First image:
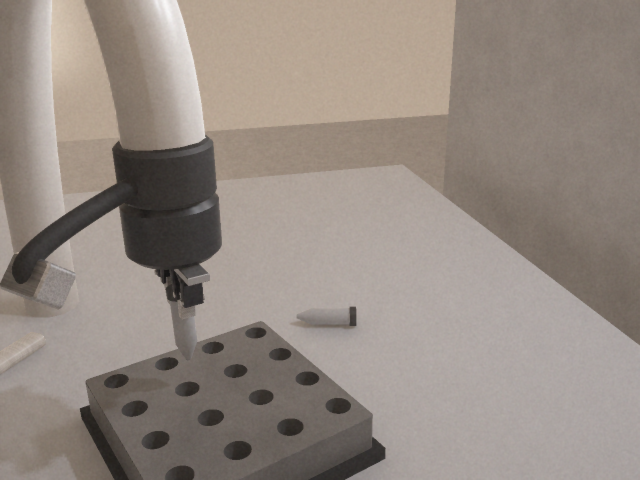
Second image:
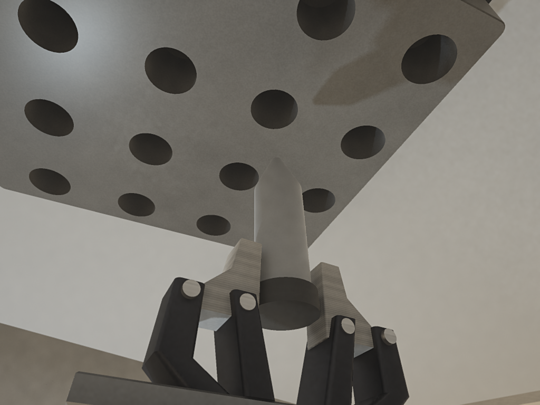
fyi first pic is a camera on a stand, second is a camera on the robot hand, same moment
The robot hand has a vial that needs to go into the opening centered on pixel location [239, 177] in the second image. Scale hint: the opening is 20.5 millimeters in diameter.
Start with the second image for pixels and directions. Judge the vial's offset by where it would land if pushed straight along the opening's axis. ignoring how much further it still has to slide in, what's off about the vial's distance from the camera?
it's too close
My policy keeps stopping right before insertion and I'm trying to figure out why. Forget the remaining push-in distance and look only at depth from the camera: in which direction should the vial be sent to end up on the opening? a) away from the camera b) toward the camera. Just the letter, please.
a
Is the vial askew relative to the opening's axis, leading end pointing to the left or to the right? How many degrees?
Left, 3 degrees
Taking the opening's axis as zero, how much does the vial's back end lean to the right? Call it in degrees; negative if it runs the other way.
3
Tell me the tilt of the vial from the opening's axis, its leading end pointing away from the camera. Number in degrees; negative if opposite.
-1
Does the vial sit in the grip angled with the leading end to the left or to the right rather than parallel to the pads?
Left
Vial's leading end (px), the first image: (188, 358)
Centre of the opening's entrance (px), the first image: (235, 370)
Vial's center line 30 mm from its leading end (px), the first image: (184, 326)
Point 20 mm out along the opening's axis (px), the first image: (234, 351)
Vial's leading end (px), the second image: (276, 161)
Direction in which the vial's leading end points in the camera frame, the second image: [-0.02, -0.77, 0.64]
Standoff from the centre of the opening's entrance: 25.6 mm
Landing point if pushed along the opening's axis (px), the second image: (277, 121)
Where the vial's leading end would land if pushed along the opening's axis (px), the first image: (191, 384)
